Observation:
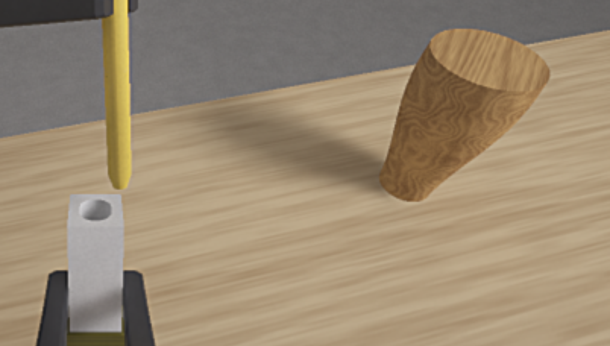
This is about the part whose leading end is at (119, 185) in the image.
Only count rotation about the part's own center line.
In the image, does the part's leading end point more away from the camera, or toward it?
Away
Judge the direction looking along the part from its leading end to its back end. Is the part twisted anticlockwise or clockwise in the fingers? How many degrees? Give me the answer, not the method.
Clockwise, 26.1 degrees
